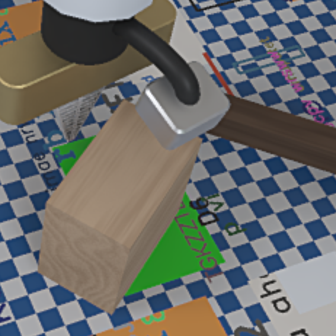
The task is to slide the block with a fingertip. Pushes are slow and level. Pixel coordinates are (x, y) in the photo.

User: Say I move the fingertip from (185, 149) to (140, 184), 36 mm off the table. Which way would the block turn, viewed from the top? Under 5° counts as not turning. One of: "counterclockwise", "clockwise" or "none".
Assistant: none
